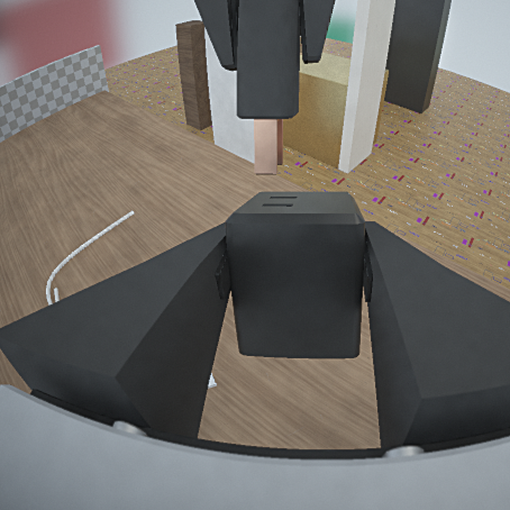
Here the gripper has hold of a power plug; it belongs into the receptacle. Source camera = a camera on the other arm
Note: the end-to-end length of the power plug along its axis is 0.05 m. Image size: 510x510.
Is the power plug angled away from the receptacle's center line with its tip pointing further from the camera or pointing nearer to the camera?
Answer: Further
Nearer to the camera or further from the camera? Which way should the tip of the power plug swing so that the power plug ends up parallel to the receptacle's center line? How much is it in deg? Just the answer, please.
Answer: 8.3° nearer
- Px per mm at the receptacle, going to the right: 3.4
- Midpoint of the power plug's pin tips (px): [269, 169]
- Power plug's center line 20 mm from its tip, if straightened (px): [269, 102]
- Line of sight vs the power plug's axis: 77.1°
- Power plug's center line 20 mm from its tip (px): [269, 101]
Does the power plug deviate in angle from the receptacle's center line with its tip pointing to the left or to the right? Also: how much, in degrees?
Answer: 0.6° left
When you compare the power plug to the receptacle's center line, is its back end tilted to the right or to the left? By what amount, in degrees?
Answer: 0.6° right
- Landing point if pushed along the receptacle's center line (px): [270, 199]
